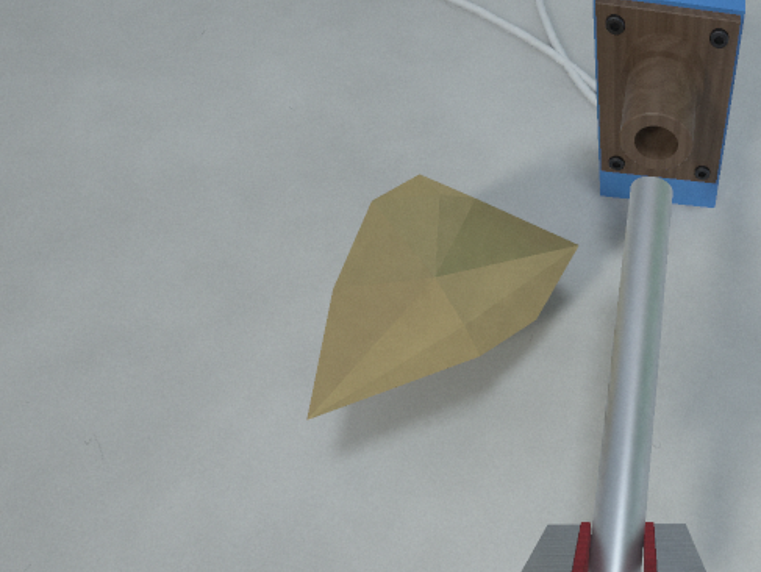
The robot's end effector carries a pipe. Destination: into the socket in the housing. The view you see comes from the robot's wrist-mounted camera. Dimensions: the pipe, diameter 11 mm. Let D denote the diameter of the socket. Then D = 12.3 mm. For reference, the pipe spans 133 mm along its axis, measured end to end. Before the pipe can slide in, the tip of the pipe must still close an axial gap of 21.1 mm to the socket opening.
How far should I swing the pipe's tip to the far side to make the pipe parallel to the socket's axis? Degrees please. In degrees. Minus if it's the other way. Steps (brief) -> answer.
Tip at (651, 190)
50 mm back along its center line: (635, 360)
If it were straight, that would be at (635, 353)
The difference has a component of 7.6 px to the far side
At about 2.23 px/mm, that's 7.6 / 2.23 = 3.4 mm
Its tail end leans asin(3.4 / 50) = 4° that way, so its tip points to the near side
=> 4
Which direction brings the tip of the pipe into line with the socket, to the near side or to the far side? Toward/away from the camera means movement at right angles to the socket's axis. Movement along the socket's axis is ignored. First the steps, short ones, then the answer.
Tip at (651, 190), socket at (656, 143)
Gap along the axis ≈ 21.1 mm
Pushed straight in, it lands at (657, 133)
Its miss has a component of 9.6 px to the near side
Scale that way ≈ 2.77 px/mm
Offset = 9.6 / 2.77 = 3.5 mm
=> far side
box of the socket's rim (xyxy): [634, 125, 678, 159]
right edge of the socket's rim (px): (678, 146)
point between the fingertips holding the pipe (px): (617, 536)
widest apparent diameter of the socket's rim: 44 px
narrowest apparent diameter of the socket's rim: 33 px
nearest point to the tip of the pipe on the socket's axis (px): (650, 199)
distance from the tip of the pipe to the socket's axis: 3.5 mm
